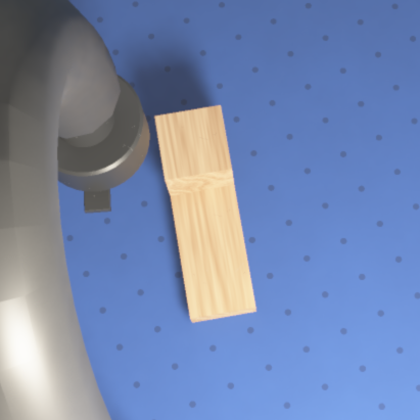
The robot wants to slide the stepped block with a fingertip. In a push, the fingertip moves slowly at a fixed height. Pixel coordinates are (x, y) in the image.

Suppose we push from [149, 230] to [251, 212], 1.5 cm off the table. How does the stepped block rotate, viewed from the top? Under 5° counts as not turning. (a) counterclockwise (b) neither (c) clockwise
a
